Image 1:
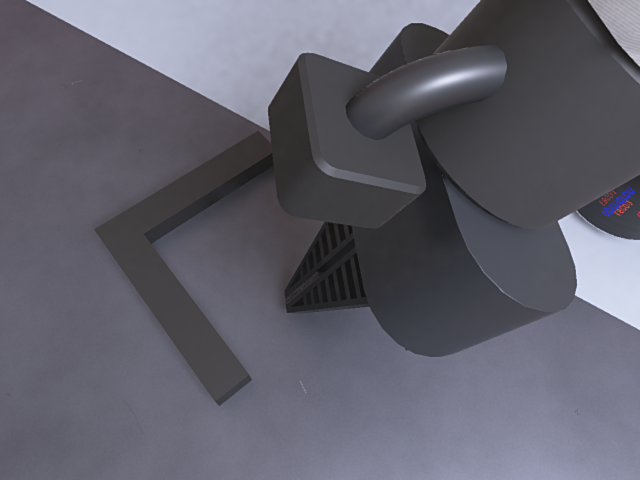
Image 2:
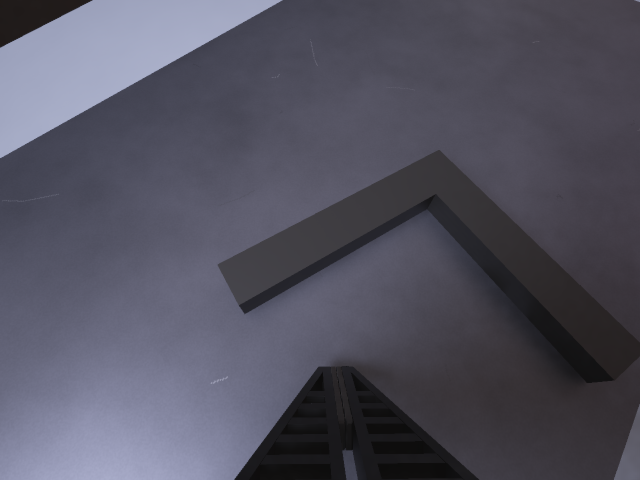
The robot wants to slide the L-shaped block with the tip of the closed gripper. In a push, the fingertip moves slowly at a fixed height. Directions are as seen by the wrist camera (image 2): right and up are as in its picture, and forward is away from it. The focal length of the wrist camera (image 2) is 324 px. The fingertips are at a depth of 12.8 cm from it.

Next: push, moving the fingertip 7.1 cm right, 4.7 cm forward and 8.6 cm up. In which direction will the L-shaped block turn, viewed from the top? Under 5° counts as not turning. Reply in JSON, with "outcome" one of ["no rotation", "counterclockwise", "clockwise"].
{"outcome": "no rotation"}
